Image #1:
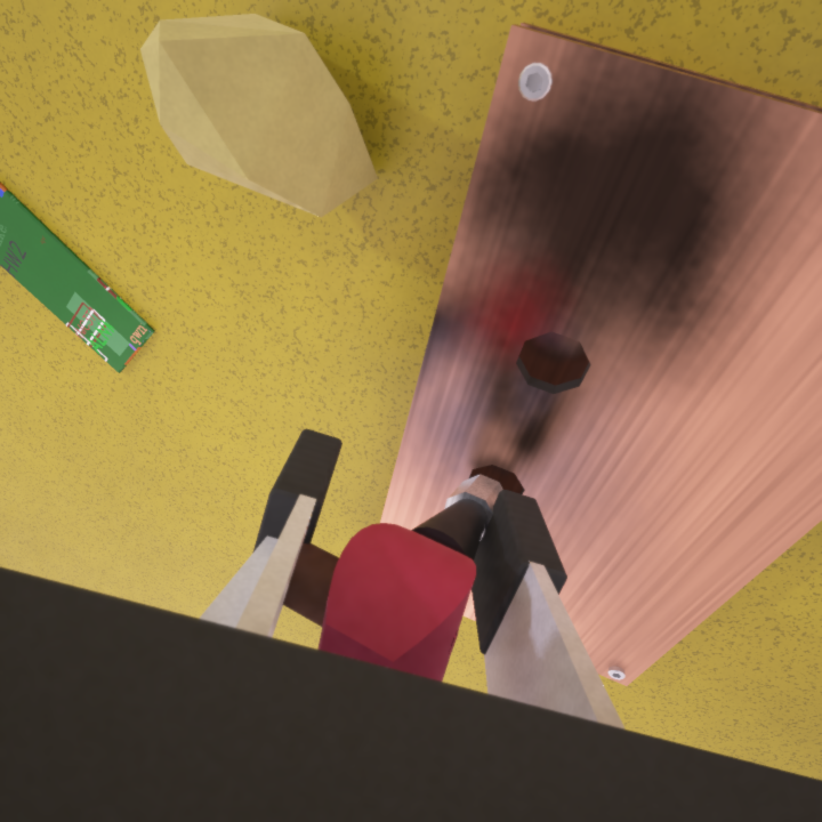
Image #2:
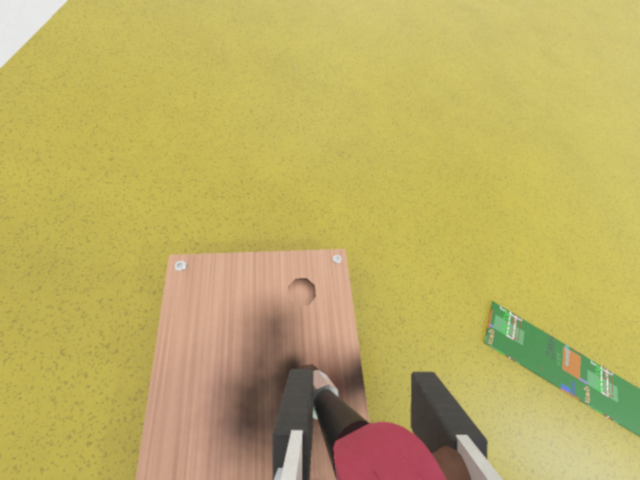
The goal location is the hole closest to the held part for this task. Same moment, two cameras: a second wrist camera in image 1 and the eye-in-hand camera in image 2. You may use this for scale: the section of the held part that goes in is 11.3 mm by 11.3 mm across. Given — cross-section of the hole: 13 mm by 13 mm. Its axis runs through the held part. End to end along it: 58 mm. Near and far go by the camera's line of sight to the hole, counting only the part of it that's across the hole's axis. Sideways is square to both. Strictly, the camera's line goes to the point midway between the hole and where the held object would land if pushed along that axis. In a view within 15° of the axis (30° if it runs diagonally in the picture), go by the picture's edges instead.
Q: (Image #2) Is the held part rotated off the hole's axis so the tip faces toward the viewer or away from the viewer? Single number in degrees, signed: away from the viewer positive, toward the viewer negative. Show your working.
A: Tip at x=313, y=385
30 mm back along its center line: x=353, y=449
If it were straight, that would be at x=330, y=415
The difference has a component of 46.3 px away from the viewer
At about 4.26 px/mm, that's 46.3 / 4.26 = 10.9 mm
Its rear end leans asin(10.9 / 30) = 21° that way, so its tip points toward the viewer
Final answer: -21

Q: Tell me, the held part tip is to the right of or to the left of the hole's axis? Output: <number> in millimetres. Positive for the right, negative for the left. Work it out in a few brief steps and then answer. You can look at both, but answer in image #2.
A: Tip at x=313, y=385, hole at x=307, y=382
Gap along the axis ≈ 4.8 mm
Pushed straight in, it lands at x=311, y=381
Its miss has a component of 3.9 px to the right
Scale that way ≈ 2.57 px/mm
Offset = 3.9 / 2.57 = 1.5 mm
Final answer: 1.5

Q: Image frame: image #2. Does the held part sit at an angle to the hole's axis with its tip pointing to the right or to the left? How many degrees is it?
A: left, 2°
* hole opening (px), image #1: x=495, y=486
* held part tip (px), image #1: x=483, y=498
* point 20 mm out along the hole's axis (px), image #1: x=475, y=553
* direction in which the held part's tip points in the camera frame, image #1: [0.41, -0.24, 0.88]
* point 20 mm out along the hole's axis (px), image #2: x=315, y=398
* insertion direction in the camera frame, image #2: [-0.18, 0.35, 0.92]
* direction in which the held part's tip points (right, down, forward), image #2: [-0.39, 0.04, 0.92]
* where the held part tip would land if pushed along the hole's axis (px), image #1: x=488, y=483

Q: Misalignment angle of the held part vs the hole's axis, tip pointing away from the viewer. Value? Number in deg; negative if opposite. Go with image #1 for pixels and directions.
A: 19

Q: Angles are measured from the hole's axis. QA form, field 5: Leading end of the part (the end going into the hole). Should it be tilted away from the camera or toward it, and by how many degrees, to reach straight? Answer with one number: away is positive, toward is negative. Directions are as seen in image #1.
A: -19°
